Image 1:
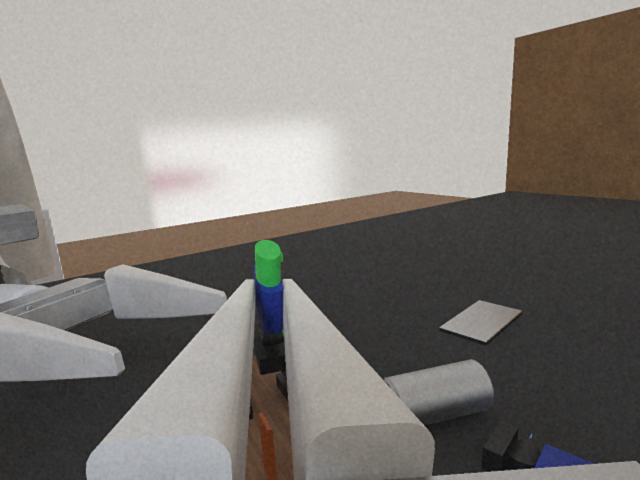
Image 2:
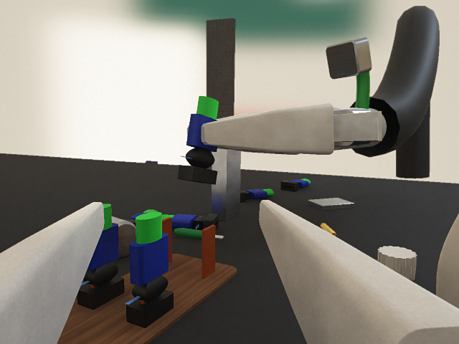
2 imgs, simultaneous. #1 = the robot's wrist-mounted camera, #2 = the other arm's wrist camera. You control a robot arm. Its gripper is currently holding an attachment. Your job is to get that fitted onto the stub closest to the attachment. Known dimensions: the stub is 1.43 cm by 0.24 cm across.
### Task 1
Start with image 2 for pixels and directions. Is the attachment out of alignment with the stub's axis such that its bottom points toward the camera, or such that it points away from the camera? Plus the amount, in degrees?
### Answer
toward, 11°
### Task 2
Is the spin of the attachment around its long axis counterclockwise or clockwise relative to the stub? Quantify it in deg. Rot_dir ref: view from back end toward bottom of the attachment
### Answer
clockwise, 10°
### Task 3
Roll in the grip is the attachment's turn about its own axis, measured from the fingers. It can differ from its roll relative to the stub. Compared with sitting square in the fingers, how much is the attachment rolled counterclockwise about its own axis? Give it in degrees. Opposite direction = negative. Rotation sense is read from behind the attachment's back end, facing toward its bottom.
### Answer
+11
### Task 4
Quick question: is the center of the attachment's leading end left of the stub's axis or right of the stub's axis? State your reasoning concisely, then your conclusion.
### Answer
Bottom at x=196, y=181, stub at x=208, y=227
Gap along the axis ≈ 32.3 mm
Pushed straight on, it lands at x=196, y=227
Its miss has a component of 11.9 px left
Scale that way ≈ 1.42 px/mm
Offset = 11.9 / 1.42 = 8.4 mm
Answer: left
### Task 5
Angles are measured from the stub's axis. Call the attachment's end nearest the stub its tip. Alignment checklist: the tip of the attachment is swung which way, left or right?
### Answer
left
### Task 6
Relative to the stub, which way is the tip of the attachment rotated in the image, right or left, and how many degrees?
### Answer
Left, 8 degrees
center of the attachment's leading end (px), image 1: x=269, y=354
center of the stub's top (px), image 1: x=264, y=420
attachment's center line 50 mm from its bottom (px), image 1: x=267, y=266
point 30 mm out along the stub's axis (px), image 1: x=259, y=366
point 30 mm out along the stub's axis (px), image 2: x=209, y=185
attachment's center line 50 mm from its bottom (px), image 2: x=207, y=111
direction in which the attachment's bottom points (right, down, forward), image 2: [-0.14, 0.99, -0.06]
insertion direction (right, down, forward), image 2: [-0.01, 0.99, 0.15]
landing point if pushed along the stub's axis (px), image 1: x=275, y=410
